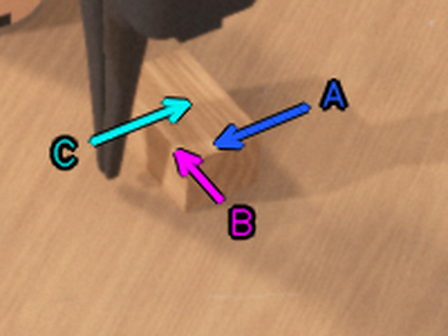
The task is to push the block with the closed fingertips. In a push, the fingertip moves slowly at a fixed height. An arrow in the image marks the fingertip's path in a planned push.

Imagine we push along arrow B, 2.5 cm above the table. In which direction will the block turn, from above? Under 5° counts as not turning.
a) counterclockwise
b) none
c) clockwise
c
